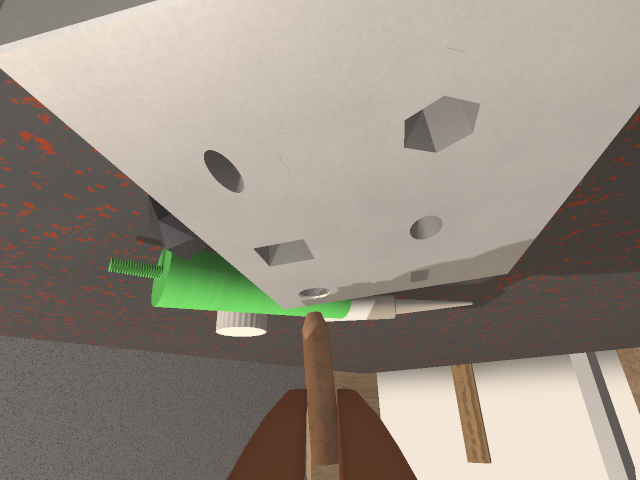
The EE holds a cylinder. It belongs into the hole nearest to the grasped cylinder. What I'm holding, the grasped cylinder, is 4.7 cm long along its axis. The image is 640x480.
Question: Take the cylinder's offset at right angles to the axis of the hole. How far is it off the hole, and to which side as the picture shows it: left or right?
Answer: 1.2 mm to the left
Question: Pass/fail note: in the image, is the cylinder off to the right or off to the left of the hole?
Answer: Off to the left
